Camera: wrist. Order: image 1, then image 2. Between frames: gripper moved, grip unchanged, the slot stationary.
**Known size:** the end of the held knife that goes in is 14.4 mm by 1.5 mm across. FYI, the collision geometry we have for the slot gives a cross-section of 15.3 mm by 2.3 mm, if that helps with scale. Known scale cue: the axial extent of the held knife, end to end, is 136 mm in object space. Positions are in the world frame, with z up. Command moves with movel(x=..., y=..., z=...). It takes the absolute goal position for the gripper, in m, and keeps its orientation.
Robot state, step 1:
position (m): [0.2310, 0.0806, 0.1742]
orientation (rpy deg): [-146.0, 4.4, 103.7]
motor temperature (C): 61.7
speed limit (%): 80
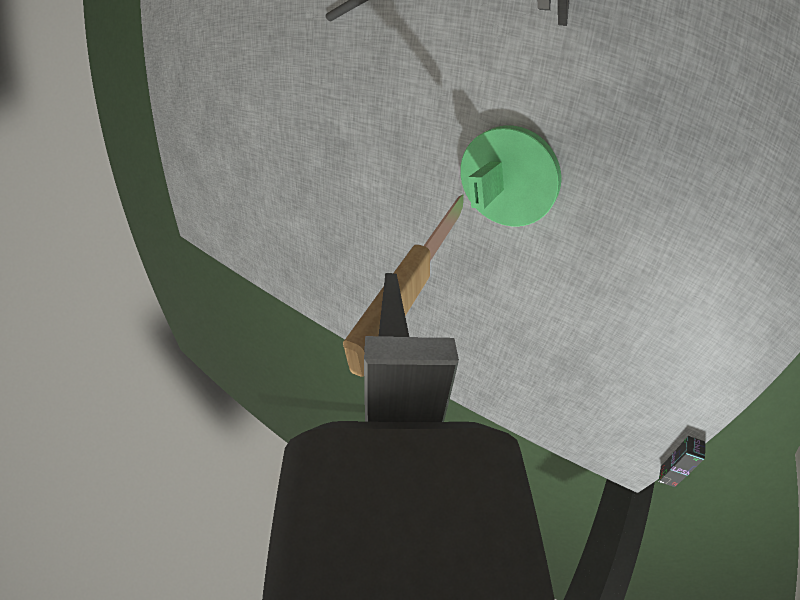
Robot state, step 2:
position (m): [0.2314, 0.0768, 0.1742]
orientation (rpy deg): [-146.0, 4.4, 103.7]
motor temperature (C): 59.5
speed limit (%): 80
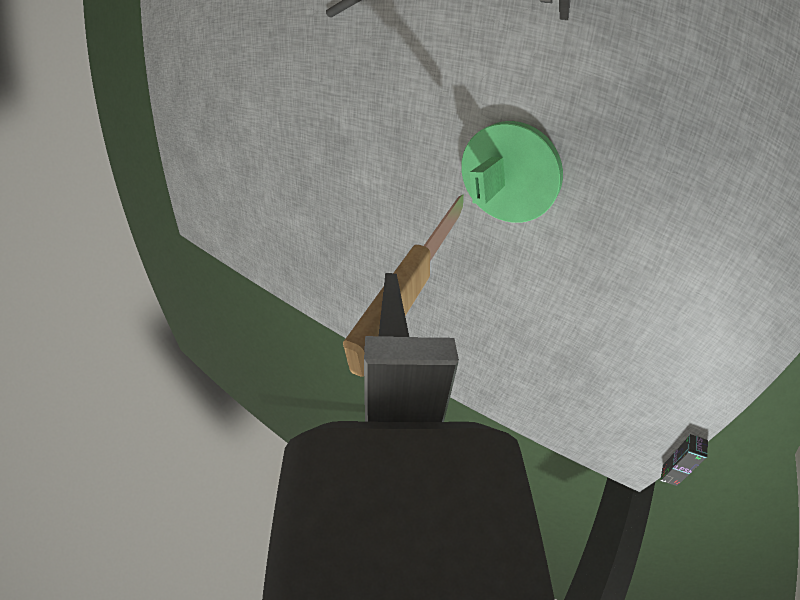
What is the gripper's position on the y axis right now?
0.0768
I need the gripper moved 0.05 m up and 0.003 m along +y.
movel(x=0.2314, y=0.0798, z=0.2242)
